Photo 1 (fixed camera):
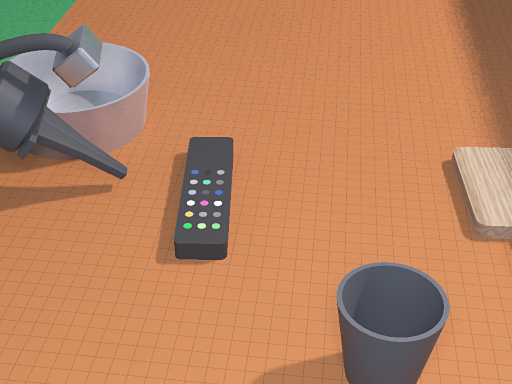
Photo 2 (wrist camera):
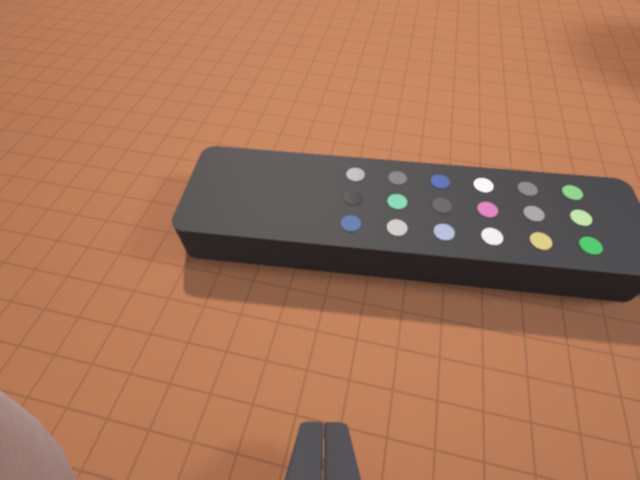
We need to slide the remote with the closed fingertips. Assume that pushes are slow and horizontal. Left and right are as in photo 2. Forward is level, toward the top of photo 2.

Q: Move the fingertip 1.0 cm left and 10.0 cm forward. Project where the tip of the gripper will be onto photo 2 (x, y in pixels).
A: (296, 162)

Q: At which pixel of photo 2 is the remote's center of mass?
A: (404, 218)

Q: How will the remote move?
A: It slides, and turns clockwise by about 25° (seen from above).

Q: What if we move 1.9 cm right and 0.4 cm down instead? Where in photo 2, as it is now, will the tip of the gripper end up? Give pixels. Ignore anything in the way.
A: (393, 436)
